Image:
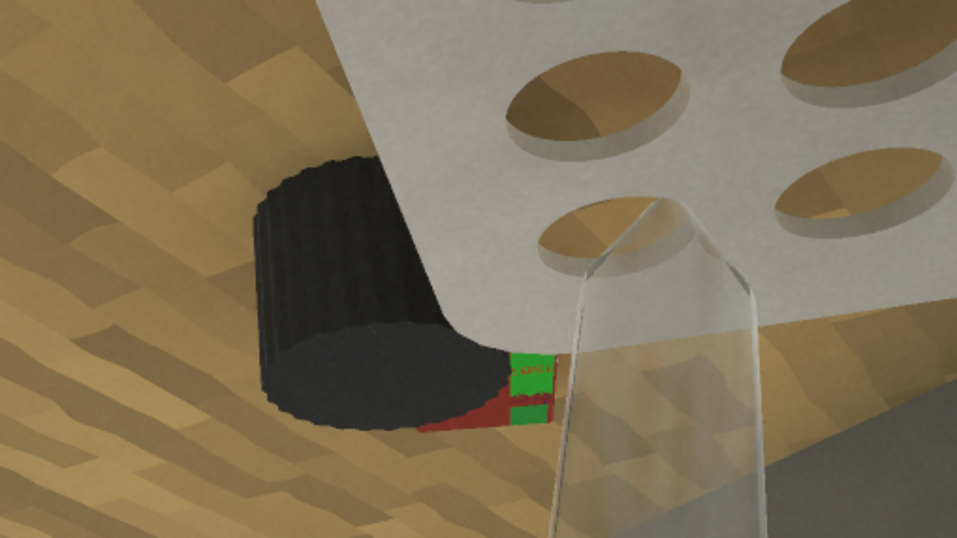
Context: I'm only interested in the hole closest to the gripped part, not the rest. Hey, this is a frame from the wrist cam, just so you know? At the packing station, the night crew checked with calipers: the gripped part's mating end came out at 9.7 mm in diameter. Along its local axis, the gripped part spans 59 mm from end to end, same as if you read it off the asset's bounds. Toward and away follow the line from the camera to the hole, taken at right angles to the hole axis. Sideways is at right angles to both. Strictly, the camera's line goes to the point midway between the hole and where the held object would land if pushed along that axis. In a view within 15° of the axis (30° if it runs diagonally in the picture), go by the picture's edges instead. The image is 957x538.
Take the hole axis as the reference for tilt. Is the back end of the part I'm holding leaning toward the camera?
Yes.

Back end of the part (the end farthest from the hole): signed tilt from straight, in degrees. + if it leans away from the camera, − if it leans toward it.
-22°

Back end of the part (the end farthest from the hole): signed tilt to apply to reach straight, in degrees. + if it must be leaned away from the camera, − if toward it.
22°

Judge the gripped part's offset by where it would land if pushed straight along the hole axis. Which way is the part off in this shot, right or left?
It's off to the right.

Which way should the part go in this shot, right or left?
It should go left.

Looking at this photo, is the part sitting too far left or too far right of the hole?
It's sitting too far right.

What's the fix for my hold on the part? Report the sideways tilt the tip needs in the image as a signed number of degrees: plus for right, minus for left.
-13°
